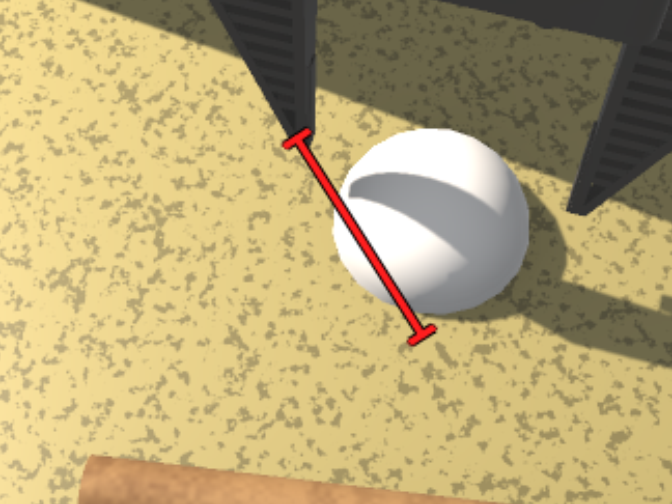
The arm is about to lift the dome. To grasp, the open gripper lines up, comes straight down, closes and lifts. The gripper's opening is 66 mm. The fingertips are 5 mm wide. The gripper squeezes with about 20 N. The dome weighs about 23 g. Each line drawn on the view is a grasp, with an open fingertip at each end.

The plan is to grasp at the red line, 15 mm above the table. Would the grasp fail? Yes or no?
Yes
